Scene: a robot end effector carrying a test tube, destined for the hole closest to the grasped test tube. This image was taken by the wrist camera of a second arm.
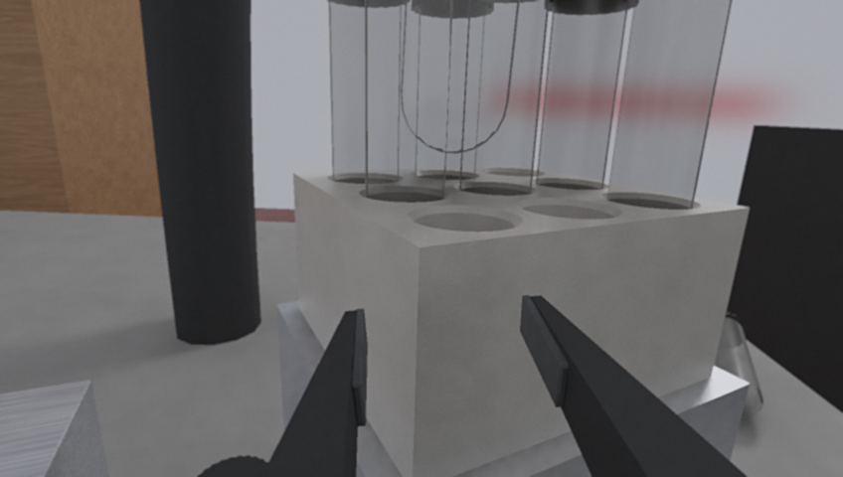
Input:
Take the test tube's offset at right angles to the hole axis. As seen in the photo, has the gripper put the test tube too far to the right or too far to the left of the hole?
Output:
It has put it too far to the left.
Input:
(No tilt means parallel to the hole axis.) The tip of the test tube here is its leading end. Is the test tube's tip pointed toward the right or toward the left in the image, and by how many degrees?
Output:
Toward the left, 2.0°
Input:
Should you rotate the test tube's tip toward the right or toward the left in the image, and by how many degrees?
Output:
Toward the right, 2.0°
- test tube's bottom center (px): (450, 152)
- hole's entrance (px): (464, 216)
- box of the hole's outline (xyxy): [413, 206, 516, 229]
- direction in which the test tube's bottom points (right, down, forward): [-0.06, 0.96, 0.26]
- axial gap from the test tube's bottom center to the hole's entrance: 18.2 mm
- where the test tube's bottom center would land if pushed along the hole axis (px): (446, 218)
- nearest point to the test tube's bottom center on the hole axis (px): (468, 152)
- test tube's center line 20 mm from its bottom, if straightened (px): (453, 73)
